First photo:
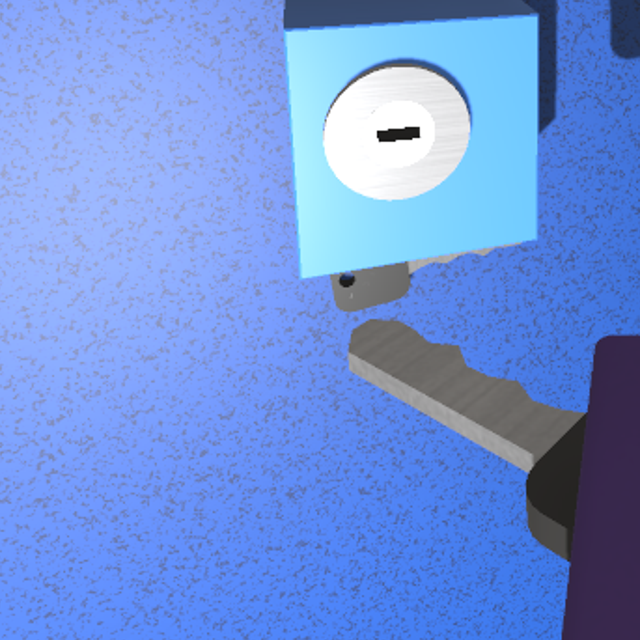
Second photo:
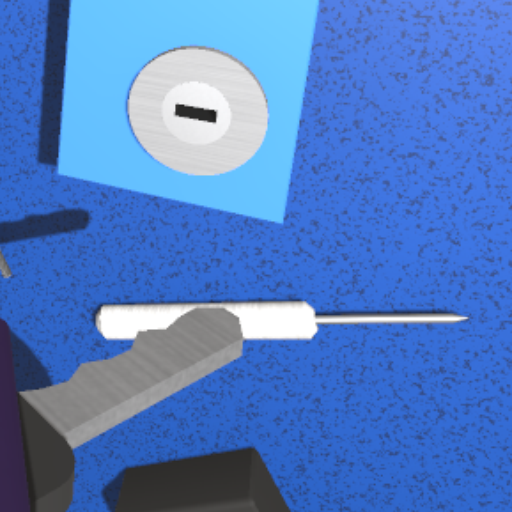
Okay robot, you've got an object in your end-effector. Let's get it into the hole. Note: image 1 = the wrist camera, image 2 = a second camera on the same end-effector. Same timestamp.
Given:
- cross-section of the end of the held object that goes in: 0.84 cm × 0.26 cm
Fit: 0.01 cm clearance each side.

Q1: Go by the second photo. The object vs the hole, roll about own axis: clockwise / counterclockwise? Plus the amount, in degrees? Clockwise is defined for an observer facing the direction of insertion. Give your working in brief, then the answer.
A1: Across its leading end, its midline runs from (222, 316) to (238, 326)
Matched to the hole, that would run from (222, 315) to (238, 326)
So it's rolled about 2° counterclockwise
=> counterclockwise, 2 deg
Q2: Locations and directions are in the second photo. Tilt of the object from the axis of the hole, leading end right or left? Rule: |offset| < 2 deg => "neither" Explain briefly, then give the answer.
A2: Leading end at (230, 321)
30 mm back along its center line: (54, 410)
If it were straight, that would be at (206, 501)
The difference has a component of 171.3 px left
At about 10.28 px/mm, that's 171.3 / 10.28 = 16.7 mm
Its tail end leans asin(16.7 / 30) = 34° that way, so its leading end points right
=> right
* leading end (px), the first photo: (361, 333)
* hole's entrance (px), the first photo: (399, 134)
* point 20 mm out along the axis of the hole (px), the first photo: (412, 172)
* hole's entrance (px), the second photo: (195, 113)
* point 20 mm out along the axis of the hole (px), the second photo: (183, 149)
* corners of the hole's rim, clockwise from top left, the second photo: (175, 103), (217, 110), (215, 123), (174, 115)
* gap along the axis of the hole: 69.4 mm
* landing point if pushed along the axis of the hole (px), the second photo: (255, 127)
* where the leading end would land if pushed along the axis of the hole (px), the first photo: (335, 137)
